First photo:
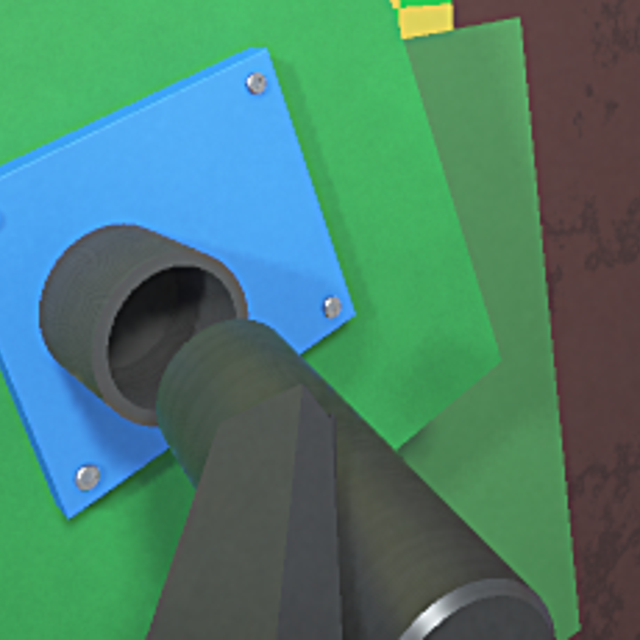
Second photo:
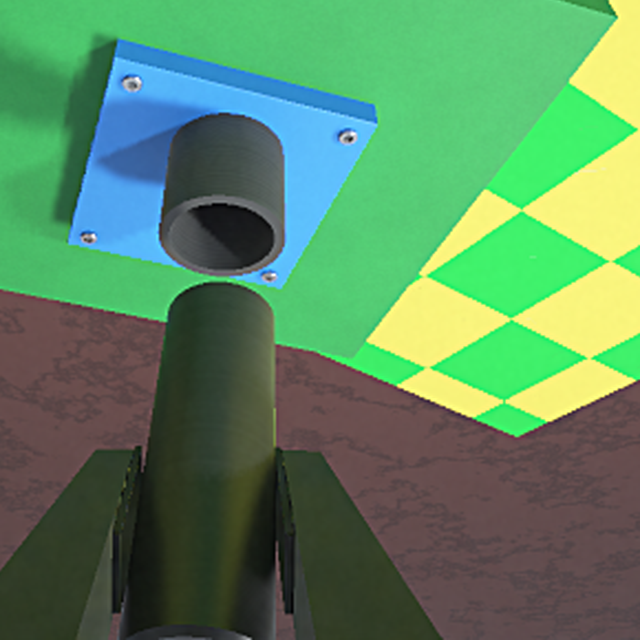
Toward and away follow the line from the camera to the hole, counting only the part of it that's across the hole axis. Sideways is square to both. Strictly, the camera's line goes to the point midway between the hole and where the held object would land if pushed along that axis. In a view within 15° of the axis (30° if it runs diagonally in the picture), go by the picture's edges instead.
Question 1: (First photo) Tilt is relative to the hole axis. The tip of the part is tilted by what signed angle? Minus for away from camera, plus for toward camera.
-2°
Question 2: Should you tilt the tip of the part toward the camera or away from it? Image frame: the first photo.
toward
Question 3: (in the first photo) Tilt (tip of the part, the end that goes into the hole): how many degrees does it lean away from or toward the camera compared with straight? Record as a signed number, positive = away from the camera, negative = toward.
2°
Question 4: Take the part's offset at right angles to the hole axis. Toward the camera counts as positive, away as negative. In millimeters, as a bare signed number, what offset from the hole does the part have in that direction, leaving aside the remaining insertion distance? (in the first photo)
1.5
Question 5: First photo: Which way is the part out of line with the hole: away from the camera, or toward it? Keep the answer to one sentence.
It is out of line toward the camera.
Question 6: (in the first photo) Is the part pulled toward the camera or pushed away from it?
pulled
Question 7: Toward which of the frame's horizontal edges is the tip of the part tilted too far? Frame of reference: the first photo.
Toward the top edge
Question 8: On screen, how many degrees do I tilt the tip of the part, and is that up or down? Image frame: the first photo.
10°, down
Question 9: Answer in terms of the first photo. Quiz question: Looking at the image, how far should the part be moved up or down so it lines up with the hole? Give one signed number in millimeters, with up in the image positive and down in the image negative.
+2.3 mm
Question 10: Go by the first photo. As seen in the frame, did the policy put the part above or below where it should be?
Below
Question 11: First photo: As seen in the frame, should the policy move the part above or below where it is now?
Above
